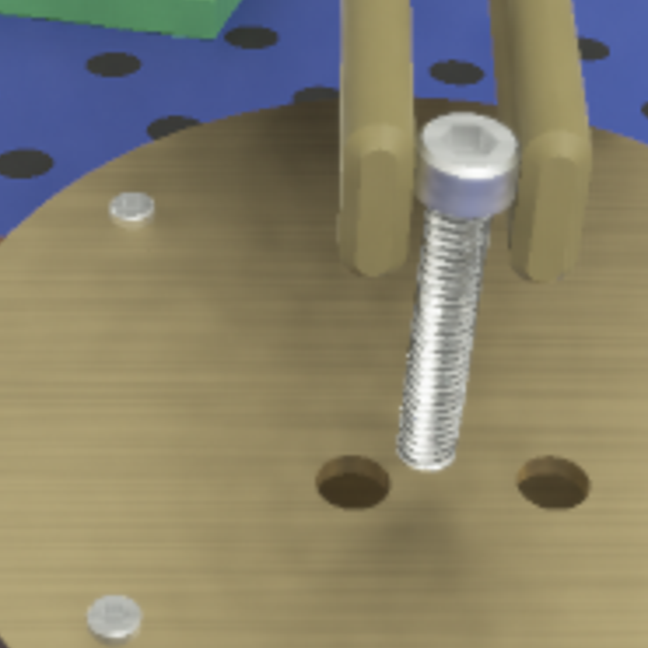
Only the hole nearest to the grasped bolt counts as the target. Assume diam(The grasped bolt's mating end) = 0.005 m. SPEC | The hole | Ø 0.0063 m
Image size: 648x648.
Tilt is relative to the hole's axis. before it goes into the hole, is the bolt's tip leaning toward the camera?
yes

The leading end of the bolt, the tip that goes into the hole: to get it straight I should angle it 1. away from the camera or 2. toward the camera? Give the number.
1

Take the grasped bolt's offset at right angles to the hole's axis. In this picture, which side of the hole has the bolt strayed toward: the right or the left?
It has strayed toward the right.
